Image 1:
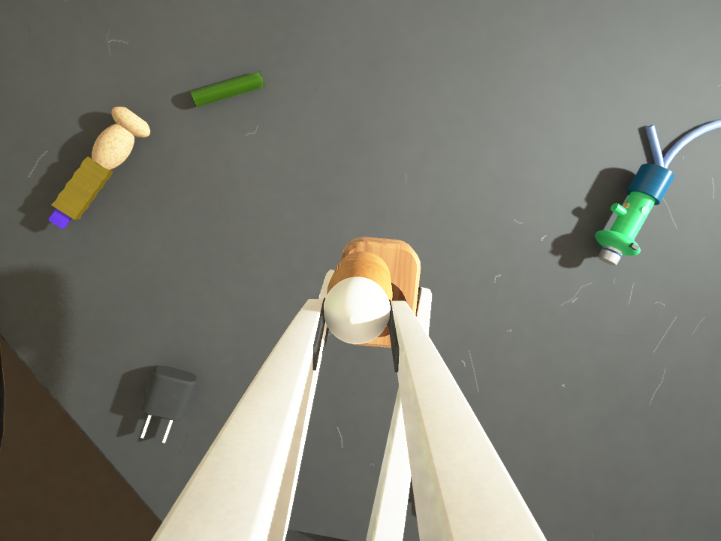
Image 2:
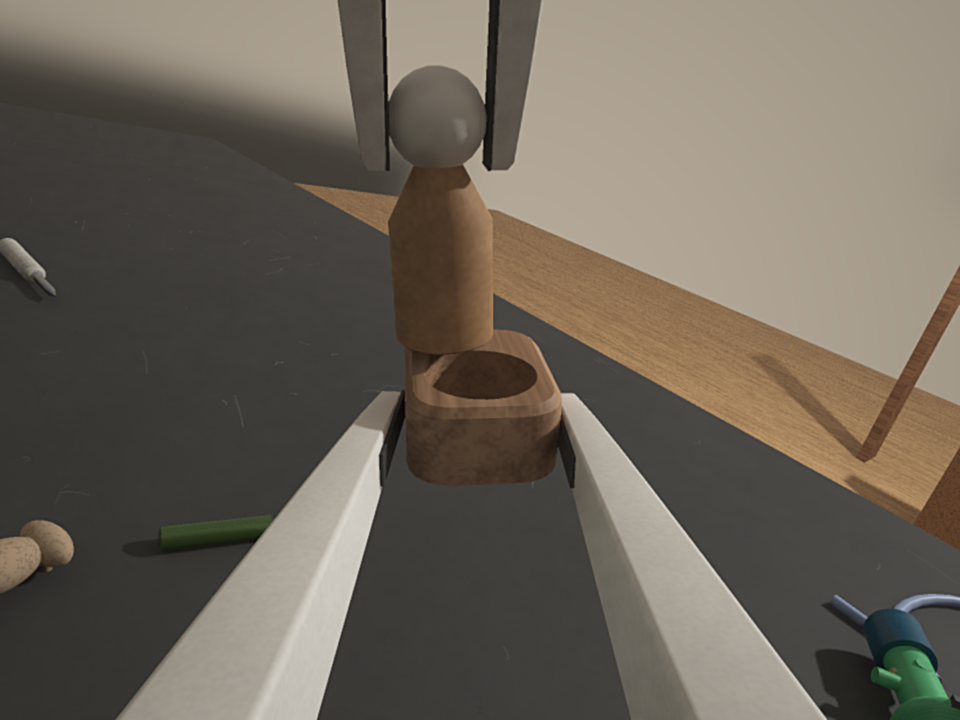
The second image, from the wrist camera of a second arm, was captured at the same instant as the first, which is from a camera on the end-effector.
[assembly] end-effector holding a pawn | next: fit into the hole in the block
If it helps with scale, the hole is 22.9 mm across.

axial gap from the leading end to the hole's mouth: 4 mm
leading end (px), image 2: [444, 335]
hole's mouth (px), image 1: [376, 308]
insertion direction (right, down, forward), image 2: [-0.03, 0.91, 0.41]
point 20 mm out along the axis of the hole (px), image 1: [379, 324]
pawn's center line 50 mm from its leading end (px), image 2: [435, 83]
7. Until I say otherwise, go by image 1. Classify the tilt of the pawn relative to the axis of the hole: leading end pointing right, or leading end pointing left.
right
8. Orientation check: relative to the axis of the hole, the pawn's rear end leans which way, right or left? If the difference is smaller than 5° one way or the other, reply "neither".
neither
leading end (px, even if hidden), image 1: [362, 278]
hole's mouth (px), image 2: [480, 373]
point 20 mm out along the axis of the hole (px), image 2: [483, 278]
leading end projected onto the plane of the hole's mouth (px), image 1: [362, 277]
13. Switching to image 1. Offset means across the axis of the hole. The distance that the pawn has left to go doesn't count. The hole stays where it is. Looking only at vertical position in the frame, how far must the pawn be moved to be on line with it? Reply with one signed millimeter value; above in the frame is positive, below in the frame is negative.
-12 mm
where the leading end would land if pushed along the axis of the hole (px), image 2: [444, 350]
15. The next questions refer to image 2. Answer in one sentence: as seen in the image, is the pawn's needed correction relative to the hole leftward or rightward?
Its needed correction is rightward.
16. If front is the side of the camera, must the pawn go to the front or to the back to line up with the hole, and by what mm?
To the front, 11 mm.
